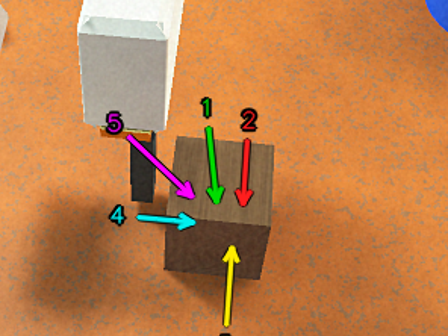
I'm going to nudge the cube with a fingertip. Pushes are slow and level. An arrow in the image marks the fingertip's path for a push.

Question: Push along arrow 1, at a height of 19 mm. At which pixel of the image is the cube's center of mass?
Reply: [218, 208]

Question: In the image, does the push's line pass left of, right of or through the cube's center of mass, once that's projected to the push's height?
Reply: Through it

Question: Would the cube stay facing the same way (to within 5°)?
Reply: Yes
